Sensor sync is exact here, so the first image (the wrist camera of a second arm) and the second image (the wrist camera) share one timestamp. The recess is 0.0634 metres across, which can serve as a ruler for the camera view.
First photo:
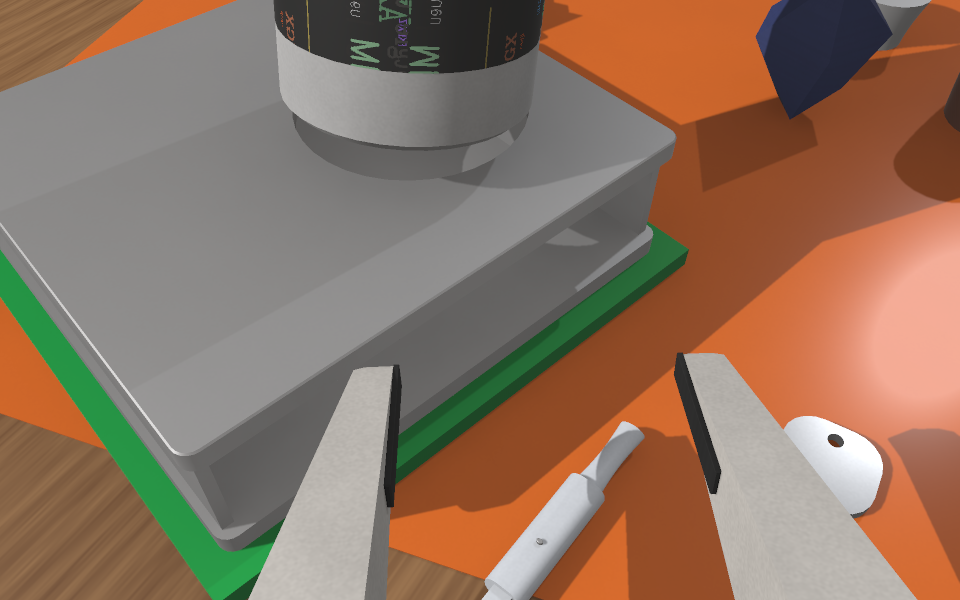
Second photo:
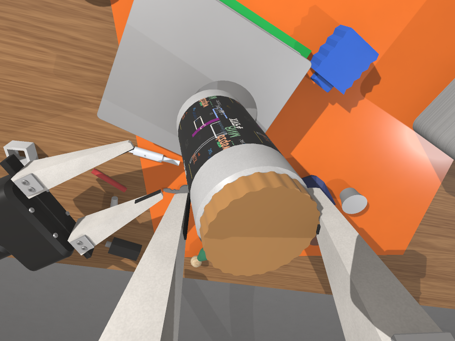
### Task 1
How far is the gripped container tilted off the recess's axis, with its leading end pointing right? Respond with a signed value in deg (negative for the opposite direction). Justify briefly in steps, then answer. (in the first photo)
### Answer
Leading end at (407, 95)
20 mm back along its center line: (410, 16)
If it were straight, that would be at (403, 23)
The difference has a component of 7.0 px right
At about 4.27 px/mm, that's 7.0 / 4.27 = 1.6 mm
Its rear end leans asin(1.6 / 20) = 5° that way, so its leading end points left
=> -5

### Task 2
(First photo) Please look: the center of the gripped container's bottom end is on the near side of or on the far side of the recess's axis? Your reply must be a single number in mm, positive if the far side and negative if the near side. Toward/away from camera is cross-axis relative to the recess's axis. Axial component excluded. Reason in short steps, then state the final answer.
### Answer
The first photo: leading end at (407, 95), recess at (411, 102)
The second photo: leading end at (211, 123), recess at (222, 115)
Let g be the gap along the axis, d the offset away from the first photo's camera, and s the offset to the right in the first photo
s ≈ -0.9 mm
In the first photo it looks 1.7 mm out along the axis: 0.81 g + 0.58 d = 1.7
In the second photo it looks -10.3 mm across the axis (right is positive): 0.92 d + 0.39 s = -10.3
Solving: g = 9.8 mm, d = -10.8 mm
=> -10.8

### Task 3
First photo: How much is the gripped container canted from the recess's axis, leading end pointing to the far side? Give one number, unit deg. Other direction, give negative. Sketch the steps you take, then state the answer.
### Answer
If it were straight, the gripped container would be seen about 55° from end-on
It's seen about 66° from end-on
Its rear end leans 66 - 55 = 11° to the far side, so its leading end points to the near side
=> -11

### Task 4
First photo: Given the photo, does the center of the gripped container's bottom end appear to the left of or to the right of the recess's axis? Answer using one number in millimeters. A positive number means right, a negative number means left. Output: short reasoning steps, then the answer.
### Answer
Leading end at (407, 95), recess at (411, 102)
Gap along the axis ≈ 9.9 mm
Pushed straight in, it lands at (409, 127)
Its miss has a component of 3.3 px left
Scale that way ≈ 3.79 px/mm
Offset = 3.3 / 3.79 = 0.9 mm
=> -0.9

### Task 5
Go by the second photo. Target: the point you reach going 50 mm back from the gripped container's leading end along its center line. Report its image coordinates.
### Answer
(223, 149)

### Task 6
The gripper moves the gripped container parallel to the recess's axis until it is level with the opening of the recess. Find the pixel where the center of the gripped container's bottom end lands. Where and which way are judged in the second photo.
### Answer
(211, 119)
